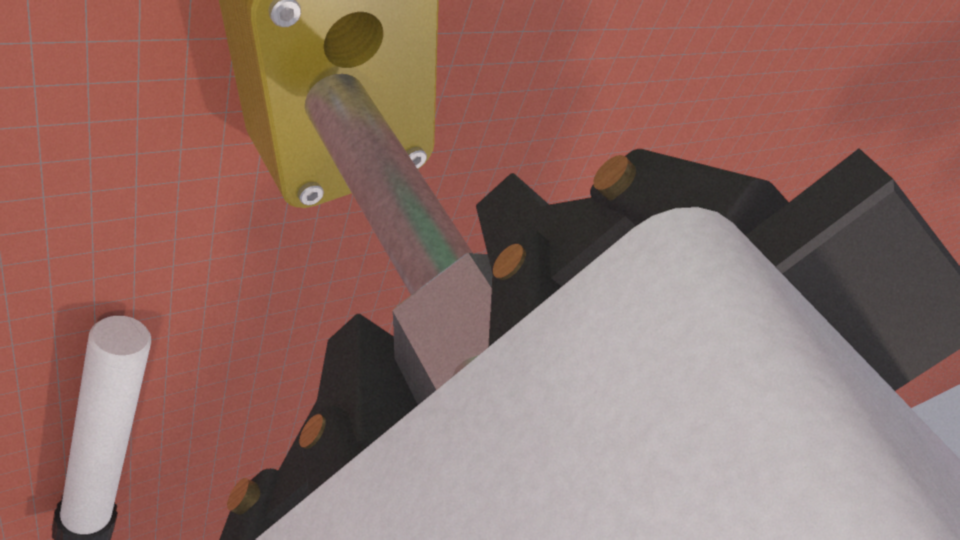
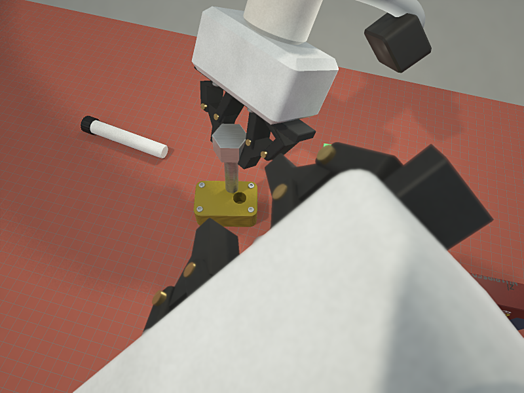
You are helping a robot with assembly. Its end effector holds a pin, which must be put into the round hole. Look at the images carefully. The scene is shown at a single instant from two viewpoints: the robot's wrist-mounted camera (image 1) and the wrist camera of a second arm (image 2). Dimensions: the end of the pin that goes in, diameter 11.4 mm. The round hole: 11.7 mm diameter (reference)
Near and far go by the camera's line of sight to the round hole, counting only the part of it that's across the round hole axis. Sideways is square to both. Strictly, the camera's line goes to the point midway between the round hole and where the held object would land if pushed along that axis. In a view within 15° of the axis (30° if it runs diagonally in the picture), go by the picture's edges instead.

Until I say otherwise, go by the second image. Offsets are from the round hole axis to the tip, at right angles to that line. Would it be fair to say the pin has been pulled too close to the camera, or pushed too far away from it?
pushed
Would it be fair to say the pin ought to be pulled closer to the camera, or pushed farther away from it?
pulled
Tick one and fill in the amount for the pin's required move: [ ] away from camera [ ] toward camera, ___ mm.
Toward camera, 7 mm
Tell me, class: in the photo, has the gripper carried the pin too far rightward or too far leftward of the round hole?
It has carried it too far leftward.
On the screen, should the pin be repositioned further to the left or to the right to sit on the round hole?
It should be repositioned further to the right.
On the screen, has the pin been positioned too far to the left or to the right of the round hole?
It has been positioned too far to the left.
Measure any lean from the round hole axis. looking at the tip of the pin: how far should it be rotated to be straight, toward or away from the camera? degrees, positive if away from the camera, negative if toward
+1.7°
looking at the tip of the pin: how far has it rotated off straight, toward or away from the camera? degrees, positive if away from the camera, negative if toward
-1.7°
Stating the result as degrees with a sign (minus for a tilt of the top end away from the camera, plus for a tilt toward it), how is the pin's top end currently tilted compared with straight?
-1.7°
